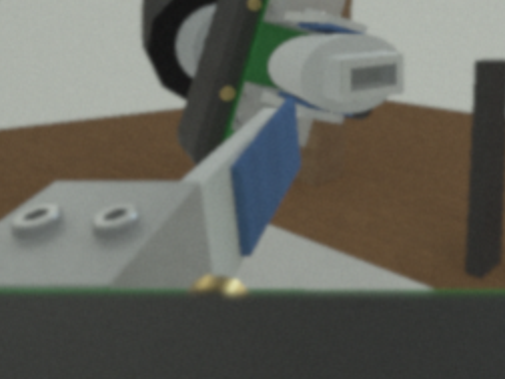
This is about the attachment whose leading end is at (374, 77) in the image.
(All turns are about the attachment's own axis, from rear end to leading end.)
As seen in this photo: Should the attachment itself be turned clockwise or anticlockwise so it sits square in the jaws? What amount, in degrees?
clockwise, 18°

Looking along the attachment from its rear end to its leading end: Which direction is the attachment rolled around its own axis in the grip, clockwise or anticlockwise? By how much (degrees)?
clockwise, 18°

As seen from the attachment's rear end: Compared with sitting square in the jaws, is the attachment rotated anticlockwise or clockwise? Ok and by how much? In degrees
clockwise, 18°

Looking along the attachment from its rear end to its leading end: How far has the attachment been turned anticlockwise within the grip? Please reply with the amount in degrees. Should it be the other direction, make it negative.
-18
